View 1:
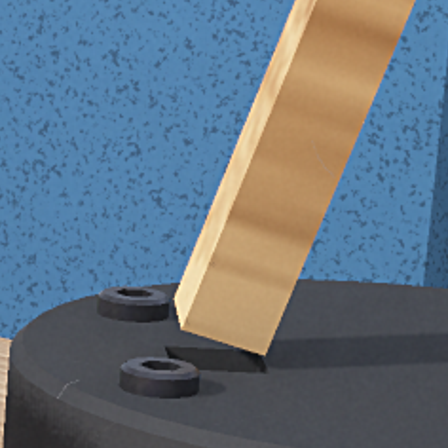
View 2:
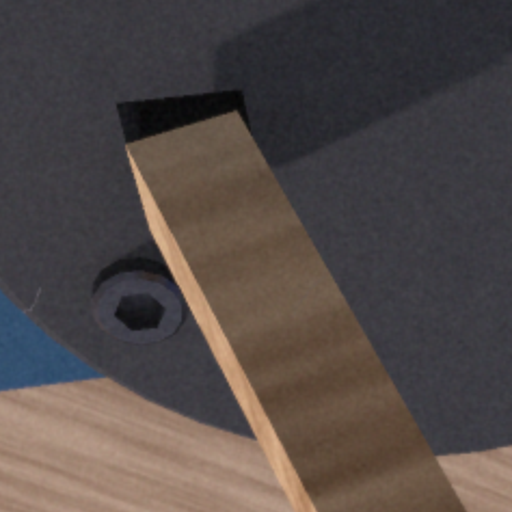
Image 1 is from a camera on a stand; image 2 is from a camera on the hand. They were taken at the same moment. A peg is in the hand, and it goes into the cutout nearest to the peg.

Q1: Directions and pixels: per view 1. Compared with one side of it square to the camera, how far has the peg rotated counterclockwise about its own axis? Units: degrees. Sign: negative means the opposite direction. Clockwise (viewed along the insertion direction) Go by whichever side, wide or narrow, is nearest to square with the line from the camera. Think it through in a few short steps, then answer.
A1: Across its leading end, its midline runs from (177,313) to (260,339)
Square to the camera, that would run from (177,310) to (260,343)
So it's rolled about 13° counterclockwise
Answer: 13
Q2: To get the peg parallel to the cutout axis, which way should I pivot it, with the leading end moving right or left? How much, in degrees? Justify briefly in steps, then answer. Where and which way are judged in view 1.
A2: Leading end at (219,326)
20 mm back along its center line: (309,108)
If it were straight, that would be at (240,88)
The difference has a component of 70.6 px right
At about 12.56 px/mm, that's 70.6 / 12.56 = 5.6 mm
Its tail end leans asin(5.6 / 20) = 16° that way, so its leading end points left
Answer: 16° right
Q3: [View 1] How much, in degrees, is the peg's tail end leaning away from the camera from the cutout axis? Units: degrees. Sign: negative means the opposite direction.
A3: -6
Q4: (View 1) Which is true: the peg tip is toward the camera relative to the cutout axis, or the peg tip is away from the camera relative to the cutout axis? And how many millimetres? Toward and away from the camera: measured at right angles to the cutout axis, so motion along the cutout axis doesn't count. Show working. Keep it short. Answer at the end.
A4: View 1: leading end at (219,326), cutout at (216,359)
View 2: leading end at (193,171), cutout at (191,149)
Let g be the gap along the axis, d the offset away from view 1's camera, and s the offset to the right in view 1
s ≈ 0.0 mm
In view 1 it looks 2.8 mm out along the axis: 0.97 g + 0.23 d = 2.8
In view 2 it looks 1.4 mm out along the axis: 0.55 g - 0.84 d - 0.01 s = 1.4
Solving: g = 2.8 mm, d = 0.2 mm
Answer: 0.2 mm away
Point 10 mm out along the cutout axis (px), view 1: (226,242)
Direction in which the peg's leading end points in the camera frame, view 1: [-0.29, 0.87, 0.40]
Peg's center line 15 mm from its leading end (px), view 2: (276,324)
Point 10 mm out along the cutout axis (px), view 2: (198,239)
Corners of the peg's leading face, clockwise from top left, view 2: (125,144), (236,110), (256,196), (150,230)
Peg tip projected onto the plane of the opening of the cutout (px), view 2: (191,147)
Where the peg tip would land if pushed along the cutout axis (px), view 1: (216,359)
